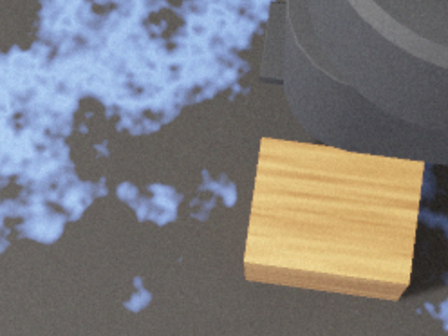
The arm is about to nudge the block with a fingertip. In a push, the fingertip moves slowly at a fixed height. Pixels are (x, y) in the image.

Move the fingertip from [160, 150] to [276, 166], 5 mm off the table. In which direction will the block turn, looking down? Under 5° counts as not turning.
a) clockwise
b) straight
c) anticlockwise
a
